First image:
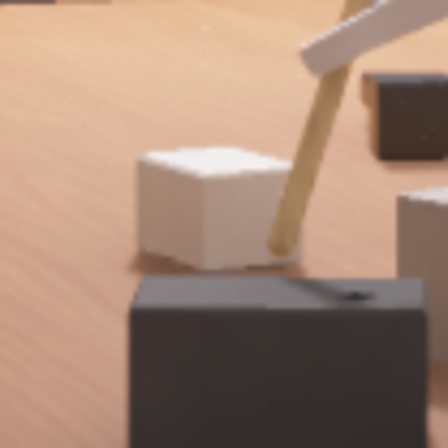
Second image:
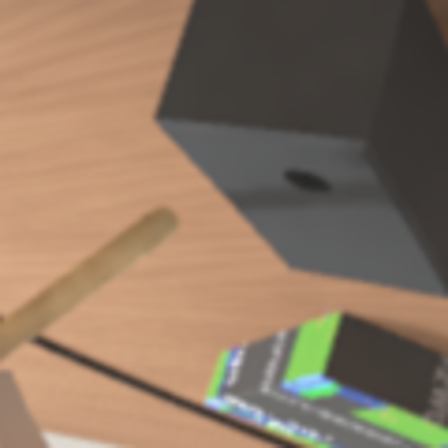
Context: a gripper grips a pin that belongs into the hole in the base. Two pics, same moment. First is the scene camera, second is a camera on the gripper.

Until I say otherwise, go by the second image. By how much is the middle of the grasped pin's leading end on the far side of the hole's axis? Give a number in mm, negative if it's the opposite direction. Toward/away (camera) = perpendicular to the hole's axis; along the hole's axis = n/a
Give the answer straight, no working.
+24.2

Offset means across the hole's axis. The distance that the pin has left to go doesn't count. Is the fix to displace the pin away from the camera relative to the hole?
No

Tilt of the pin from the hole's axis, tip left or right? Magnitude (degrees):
right, 34°

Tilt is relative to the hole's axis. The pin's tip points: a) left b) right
b

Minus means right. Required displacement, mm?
-15.3 mm

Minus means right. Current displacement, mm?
15.3 mm

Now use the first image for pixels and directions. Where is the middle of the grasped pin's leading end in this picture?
(276, 256)

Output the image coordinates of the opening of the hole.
(356, 296)

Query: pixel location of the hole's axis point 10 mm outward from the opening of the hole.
(356, 233)

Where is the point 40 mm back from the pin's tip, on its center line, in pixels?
(344, 46)

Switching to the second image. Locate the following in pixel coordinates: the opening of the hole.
(307, 181)

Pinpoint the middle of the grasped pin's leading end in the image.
(175, 213)

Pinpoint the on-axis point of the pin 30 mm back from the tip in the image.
(4, 338)

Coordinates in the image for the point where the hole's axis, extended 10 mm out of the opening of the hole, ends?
(285, 256)

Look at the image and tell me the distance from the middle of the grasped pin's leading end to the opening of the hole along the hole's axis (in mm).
1.7 mm

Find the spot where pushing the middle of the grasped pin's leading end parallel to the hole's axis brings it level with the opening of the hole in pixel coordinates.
(178, 202)

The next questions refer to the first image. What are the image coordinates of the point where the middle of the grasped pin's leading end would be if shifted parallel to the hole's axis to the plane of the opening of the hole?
(276, 266)

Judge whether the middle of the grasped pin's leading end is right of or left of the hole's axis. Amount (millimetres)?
left, 13.1 mm

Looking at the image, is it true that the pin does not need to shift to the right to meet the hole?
No
